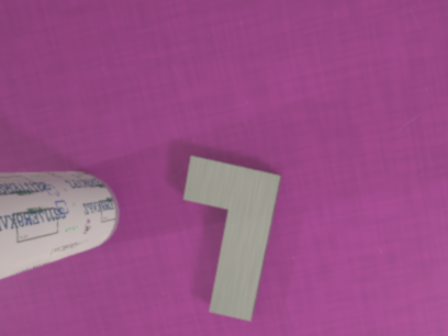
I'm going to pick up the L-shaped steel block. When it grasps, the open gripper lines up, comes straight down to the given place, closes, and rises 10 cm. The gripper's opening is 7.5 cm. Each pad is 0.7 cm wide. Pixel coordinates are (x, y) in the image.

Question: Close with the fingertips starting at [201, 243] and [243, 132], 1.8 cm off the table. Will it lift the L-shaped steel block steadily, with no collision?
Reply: No
